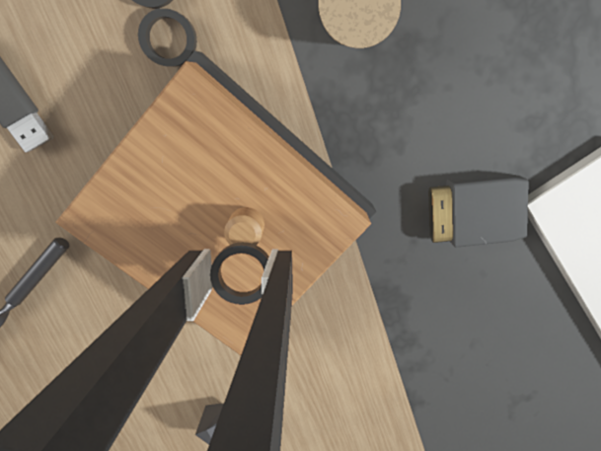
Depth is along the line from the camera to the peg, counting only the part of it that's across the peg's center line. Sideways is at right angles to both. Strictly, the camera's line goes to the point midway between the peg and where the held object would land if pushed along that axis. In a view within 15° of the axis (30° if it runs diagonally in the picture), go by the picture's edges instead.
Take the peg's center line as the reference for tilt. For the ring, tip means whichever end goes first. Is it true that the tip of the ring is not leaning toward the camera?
Yes
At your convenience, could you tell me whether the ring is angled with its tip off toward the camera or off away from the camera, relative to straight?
Away
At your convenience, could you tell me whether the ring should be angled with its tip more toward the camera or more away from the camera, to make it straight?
Toward
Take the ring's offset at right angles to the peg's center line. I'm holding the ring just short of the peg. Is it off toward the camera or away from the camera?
It's off away from the camera.
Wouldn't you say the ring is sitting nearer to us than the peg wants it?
No
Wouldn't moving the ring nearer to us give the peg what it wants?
Yes
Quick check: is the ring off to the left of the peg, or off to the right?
It's off to the right.
